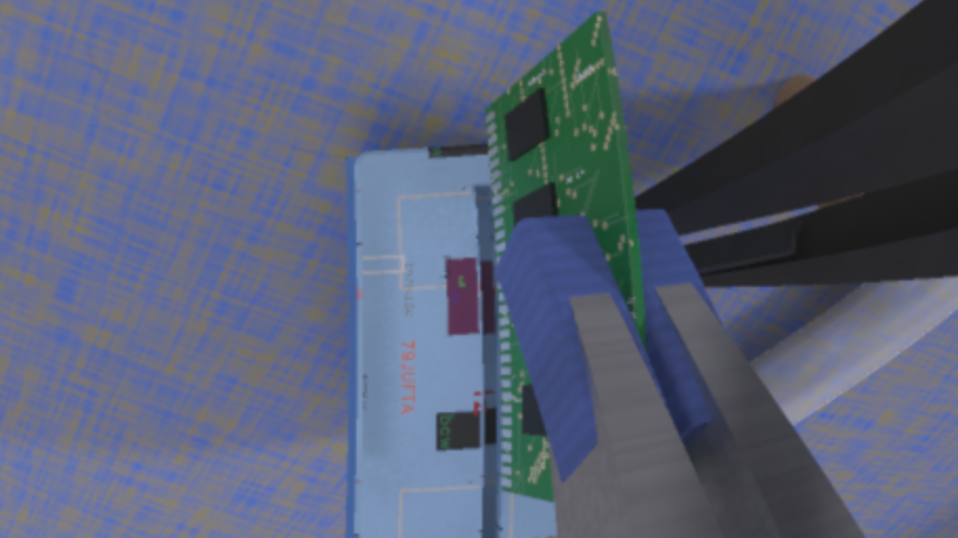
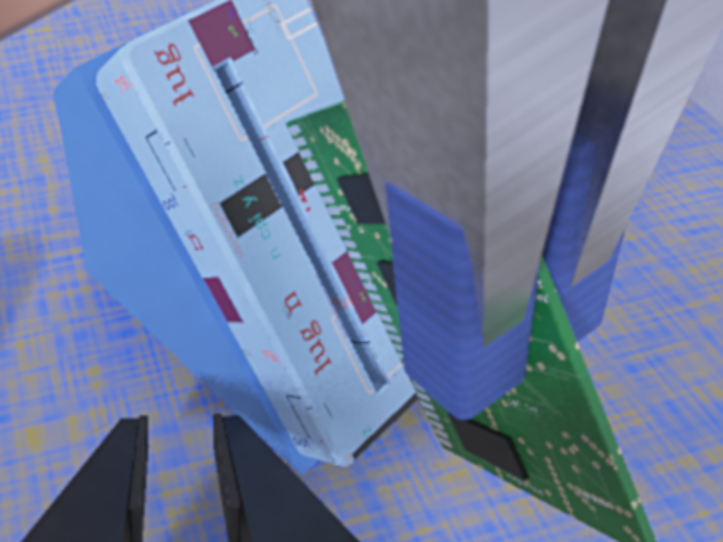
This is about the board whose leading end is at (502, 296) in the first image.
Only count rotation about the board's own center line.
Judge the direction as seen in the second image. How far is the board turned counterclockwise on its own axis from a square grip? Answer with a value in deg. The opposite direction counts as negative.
-1

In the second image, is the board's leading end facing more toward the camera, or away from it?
Away
